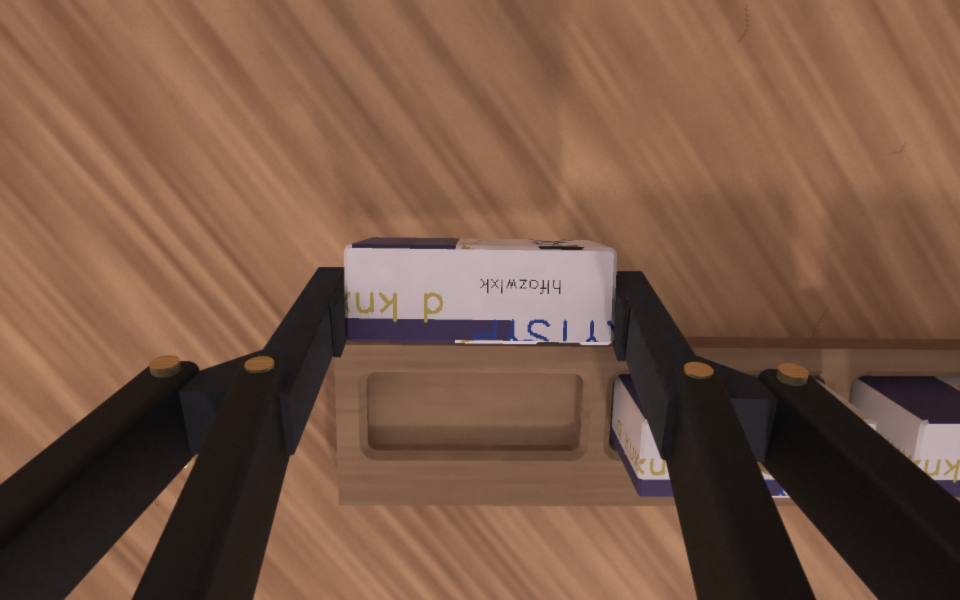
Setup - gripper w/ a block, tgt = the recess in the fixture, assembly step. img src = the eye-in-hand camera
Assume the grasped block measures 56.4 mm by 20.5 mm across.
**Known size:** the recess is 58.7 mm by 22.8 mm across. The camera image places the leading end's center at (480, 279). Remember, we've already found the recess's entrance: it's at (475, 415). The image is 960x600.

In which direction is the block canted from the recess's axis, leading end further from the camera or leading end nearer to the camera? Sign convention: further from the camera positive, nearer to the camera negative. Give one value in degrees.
6.5
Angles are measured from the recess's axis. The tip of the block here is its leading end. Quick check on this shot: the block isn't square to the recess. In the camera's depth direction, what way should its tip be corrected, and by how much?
Toward the camera, 6.5°
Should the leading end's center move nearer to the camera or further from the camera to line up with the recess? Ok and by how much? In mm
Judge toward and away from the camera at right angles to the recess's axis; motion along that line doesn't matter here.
Further, 39 mm
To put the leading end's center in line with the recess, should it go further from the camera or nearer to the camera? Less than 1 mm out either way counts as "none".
Further
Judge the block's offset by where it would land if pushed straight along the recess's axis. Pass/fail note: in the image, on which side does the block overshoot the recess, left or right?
Right
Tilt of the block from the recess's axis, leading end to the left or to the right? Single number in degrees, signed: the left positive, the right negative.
-1.3
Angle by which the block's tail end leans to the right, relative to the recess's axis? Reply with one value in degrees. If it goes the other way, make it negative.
-1.3
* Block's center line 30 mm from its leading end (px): (480, 294)
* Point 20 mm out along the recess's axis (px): (476, 447)
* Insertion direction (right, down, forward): [-0.03, -0.24, 0.97]
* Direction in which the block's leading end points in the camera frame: [0.00, -0.13, 0.99]
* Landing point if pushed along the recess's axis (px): (479, 275)
